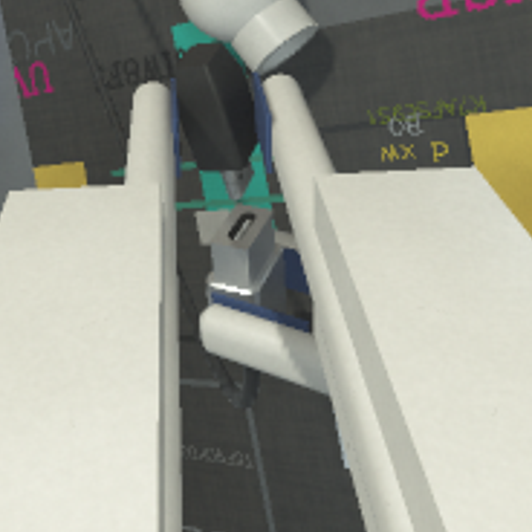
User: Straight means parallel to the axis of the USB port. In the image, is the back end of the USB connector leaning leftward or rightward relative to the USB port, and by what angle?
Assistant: Leftward, 11°
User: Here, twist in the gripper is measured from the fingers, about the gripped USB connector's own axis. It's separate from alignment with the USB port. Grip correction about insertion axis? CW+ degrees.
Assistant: -24°
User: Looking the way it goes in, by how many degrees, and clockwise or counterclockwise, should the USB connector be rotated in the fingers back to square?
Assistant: It should be rotated 24° counterclockwise back to square.
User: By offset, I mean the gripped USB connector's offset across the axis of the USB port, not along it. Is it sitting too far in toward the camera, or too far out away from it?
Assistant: Too far in toward the camera
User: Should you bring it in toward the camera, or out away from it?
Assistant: Out away from it
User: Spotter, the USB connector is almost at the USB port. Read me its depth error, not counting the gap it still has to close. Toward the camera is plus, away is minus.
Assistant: +5.4 mm
